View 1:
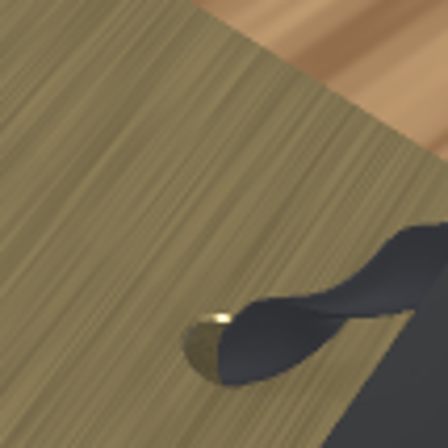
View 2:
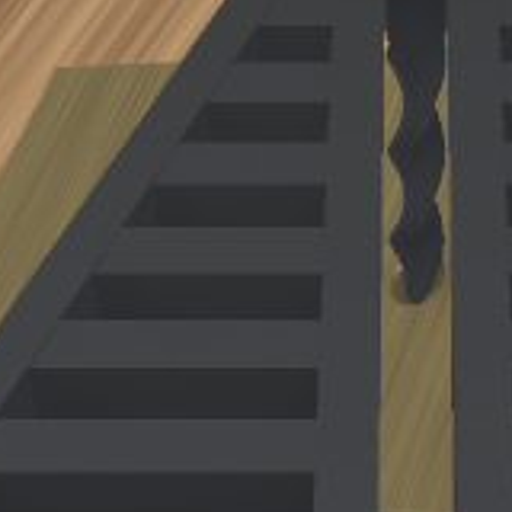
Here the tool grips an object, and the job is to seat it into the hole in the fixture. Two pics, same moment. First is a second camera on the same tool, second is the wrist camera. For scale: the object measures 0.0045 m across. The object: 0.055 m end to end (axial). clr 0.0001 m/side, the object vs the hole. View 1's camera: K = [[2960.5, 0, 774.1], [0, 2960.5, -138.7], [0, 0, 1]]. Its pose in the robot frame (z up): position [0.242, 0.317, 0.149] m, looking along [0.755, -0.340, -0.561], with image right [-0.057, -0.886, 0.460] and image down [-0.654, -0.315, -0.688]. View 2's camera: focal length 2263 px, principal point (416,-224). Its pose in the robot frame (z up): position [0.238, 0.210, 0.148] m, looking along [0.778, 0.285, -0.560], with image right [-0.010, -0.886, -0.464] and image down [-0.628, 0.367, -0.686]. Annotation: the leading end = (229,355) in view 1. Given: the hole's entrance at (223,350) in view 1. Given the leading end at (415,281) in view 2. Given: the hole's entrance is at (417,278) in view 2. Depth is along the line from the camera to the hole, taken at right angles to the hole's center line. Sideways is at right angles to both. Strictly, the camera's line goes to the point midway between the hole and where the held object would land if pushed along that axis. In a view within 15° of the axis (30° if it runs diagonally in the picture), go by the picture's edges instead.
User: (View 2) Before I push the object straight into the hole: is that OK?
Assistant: No. Swing the object's upper end 21.8° left and 17.8° farther from the camera, pivoting on its leading end. Move the object 1 mm farther from the camera. Then push it straight in.
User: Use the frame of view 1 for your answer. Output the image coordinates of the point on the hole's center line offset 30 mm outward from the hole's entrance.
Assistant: (425,12)
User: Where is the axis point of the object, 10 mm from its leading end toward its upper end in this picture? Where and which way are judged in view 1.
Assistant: (361,292)
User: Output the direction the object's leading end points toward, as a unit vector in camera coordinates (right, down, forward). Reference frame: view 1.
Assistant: [-0.82, 0.42, 0.39]
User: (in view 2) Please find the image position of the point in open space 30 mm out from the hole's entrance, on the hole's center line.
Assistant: (229,50)
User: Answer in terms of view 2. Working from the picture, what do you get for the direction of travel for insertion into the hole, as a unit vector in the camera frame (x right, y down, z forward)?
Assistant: [0.46, 0.69, 0.56]
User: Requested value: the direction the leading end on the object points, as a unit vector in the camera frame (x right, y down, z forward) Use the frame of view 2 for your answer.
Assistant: [0.00, 0.74, 0.67]
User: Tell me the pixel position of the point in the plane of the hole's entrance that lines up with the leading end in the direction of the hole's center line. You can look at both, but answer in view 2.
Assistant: (419,285)
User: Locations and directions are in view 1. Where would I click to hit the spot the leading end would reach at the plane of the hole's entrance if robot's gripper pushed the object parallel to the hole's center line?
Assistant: (225,362)
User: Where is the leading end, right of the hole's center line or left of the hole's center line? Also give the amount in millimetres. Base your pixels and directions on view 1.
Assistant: 0 mm
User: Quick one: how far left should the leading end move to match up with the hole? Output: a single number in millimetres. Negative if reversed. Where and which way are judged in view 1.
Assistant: 0
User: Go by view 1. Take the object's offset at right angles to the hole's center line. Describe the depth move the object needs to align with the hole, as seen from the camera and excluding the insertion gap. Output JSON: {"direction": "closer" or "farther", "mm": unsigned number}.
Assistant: {"direction": "farther", "mm": 1}
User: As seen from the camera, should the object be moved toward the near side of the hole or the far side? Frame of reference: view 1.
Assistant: far
